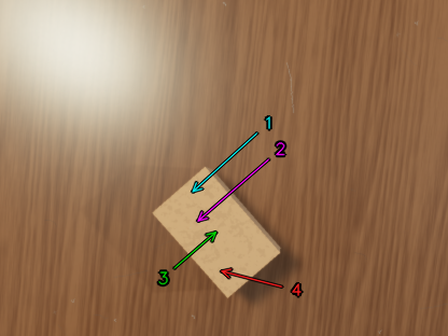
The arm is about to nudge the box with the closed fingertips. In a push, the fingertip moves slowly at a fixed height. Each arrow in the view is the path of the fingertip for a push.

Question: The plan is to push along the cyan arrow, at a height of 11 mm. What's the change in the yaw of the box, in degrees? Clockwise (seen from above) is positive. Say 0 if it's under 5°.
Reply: -27
